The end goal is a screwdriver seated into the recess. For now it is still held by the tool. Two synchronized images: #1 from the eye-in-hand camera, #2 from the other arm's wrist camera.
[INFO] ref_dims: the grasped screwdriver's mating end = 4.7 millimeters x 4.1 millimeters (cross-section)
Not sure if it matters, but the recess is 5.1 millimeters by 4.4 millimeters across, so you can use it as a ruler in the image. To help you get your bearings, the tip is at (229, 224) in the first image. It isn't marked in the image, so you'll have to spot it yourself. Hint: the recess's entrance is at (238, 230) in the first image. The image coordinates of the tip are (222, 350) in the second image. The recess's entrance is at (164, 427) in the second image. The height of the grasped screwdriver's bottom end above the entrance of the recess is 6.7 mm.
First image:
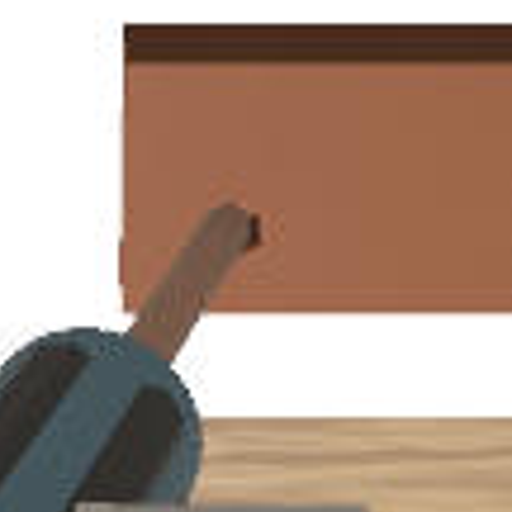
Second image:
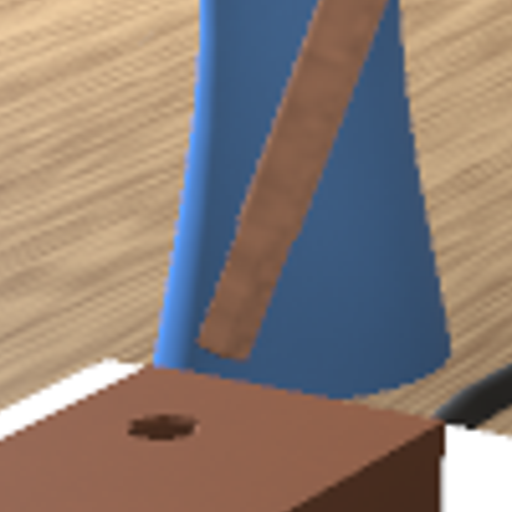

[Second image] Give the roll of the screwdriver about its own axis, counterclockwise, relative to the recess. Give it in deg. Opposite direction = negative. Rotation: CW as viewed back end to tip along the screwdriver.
0

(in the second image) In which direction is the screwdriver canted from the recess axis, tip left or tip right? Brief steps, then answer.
Tip at (222, 350)
20 mm back along its center line: (314, 103)
If it were straight, that would be at (218, 93)
The difference has a component of 96.8 px right
At about 13.84 px/mm, that's 96.8 / 13.84 = 7.0 mm
Its back end leans asin(7.0 / 20) = 20° that way, so its tip points left
Answer: left

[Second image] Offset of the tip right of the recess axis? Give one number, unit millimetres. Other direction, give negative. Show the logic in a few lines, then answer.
Tip at (222, 350), recess at (164, 427)
Gap along the axis ≈ 6.7 mm
Pushed straight in, it lands at (223, 431)
Its miss has a component of 59.2 px right
Scale that way ≈ 13.0 px/mm
Offset = 59.2 / 13.0 = 4.6 mm
Answer: 4.6

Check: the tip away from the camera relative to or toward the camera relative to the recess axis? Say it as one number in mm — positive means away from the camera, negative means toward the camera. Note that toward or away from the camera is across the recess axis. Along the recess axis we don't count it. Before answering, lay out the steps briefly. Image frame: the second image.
The second image: tip at (222, 350), recess at (164, 427)
The first image: tip at (229, 224), recess at (238, 230)
Let g be the gap along the axis, d the offset away from the second image's camera, and s the offset to the right in the second image
s ≈ 4.6 mm
In the second image it looks 5.7 mm out along the axis: 0.94 g + 0.35 d = 5.7
In the first image it looks -0.8 mm across the axis (right is positive): -0.89 d - 0.47 s = -0.8
Solving: g = 6.6 mm, d = -1.5 mm
Answer: -1.5

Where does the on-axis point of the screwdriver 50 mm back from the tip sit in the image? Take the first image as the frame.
(128, 378)

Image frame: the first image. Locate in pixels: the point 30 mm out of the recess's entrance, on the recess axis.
(256, 402)

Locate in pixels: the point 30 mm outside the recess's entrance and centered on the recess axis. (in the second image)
(154, 48)

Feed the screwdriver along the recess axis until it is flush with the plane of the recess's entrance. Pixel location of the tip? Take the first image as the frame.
(225, 189)
